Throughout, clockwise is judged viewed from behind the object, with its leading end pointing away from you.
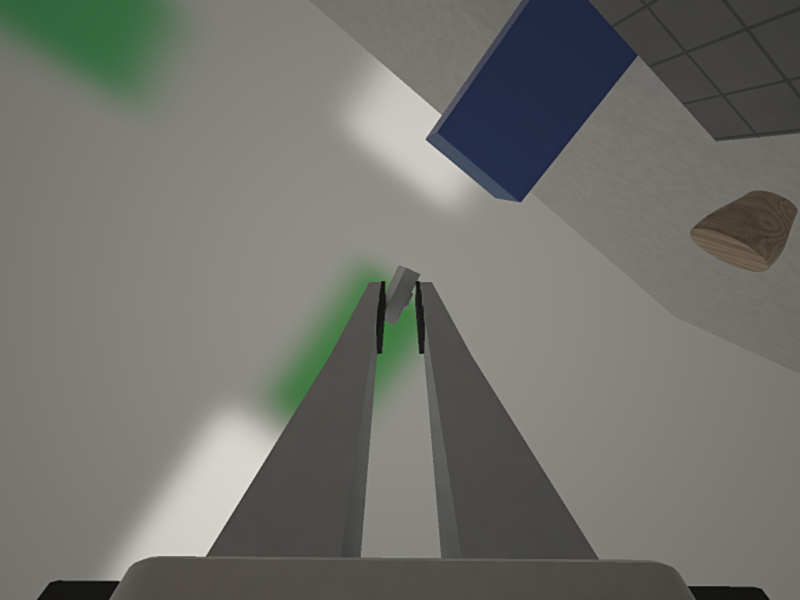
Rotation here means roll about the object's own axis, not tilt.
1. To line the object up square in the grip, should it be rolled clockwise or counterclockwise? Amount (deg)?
26.7 degrees counterclockwise
